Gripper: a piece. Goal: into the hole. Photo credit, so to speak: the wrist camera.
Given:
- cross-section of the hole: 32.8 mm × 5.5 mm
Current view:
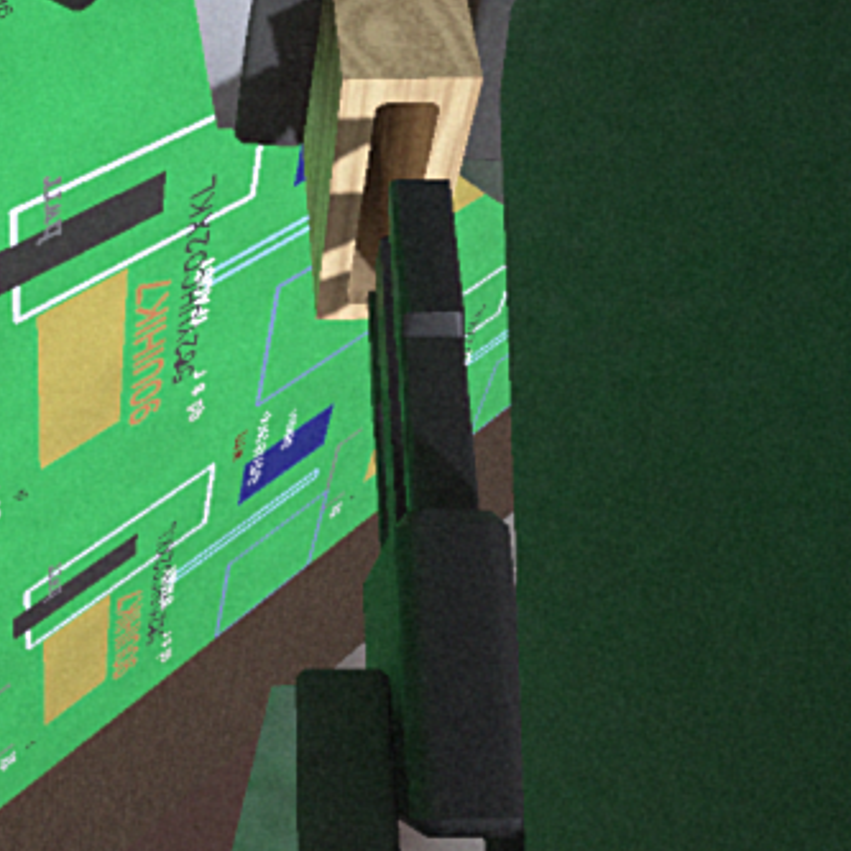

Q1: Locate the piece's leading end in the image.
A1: (403, 246)

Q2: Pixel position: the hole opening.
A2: (388, 214)

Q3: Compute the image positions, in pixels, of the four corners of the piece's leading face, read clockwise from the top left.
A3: (390, 179), (451, 178), (414, 300), (366, 300)

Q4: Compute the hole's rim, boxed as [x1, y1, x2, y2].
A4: [345, 101, 441, 304]

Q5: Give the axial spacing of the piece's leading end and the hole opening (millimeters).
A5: 5.2 mm

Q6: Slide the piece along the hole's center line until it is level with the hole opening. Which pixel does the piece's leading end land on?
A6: (397, 198)

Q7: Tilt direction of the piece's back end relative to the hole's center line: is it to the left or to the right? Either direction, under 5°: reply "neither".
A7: neither

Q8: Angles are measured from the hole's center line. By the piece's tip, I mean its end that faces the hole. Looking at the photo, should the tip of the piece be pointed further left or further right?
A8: It should be pointed further left.

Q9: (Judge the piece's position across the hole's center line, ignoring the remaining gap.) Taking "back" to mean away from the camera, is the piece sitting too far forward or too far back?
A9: too far forward

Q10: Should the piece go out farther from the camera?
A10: Yes

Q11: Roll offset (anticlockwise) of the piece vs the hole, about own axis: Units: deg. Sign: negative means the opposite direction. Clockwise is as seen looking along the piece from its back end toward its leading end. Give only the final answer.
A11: 2

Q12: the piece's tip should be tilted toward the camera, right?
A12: no

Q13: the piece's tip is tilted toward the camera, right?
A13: yes
